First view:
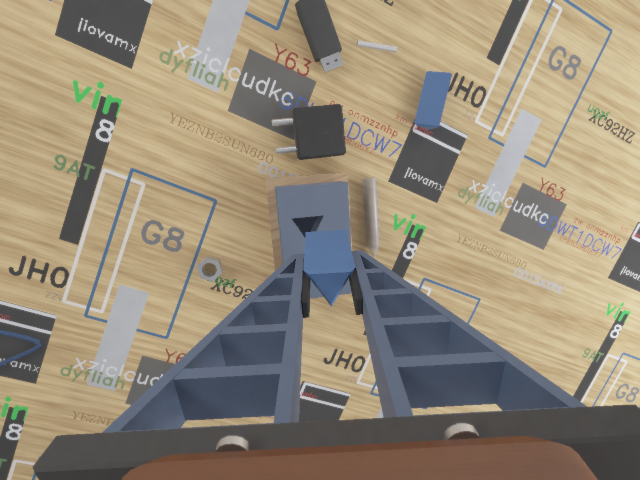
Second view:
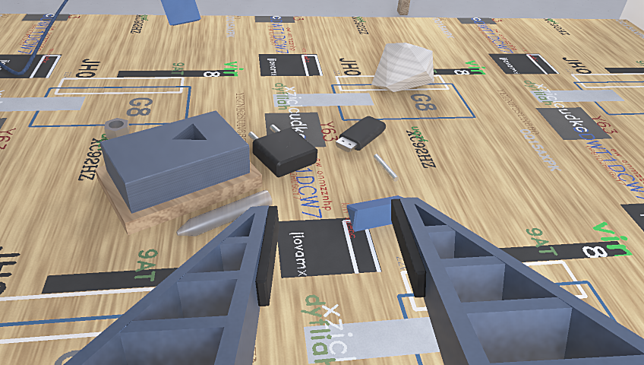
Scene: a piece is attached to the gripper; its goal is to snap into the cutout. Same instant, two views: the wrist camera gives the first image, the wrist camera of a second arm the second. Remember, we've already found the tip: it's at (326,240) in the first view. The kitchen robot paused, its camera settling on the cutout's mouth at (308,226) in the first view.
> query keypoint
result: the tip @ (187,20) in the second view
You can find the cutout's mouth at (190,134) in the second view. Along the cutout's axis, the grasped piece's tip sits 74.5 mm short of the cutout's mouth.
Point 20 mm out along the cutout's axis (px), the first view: (312,231)
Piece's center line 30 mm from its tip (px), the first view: (329,272)
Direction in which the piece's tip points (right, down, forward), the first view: [-0.02, -0.39, 0.92]
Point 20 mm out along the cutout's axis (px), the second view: (187,107)
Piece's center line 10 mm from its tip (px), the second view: (181,3)
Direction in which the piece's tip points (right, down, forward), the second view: [0.17, 0.78, 0.60]
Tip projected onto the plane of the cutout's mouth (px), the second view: (198,131)
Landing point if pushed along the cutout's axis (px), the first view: (306,217)

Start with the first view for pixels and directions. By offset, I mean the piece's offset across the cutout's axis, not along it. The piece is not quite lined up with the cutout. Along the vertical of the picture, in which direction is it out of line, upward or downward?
Upward

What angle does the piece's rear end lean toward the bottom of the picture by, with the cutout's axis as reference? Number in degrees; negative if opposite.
11.0

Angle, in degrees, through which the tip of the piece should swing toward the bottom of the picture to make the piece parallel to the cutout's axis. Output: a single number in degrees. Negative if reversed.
11.0

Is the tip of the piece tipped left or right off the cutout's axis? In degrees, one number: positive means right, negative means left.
8.1

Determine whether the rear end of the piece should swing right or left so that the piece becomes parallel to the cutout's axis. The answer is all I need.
Right

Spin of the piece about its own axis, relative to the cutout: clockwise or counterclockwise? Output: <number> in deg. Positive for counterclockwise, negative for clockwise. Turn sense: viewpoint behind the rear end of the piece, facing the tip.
0.0

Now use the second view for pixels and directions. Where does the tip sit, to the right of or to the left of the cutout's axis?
Right

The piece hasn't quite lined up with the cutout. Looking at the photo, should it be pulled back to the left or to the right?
It should be pulled back to the left.
